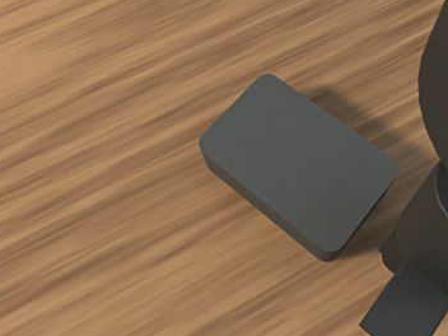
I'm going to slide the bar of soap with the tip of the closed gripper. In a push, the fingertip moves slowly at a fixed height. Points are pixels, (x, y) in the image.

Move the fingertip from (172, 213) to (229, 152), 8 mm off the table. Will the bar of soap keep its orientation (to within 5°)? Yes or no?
No
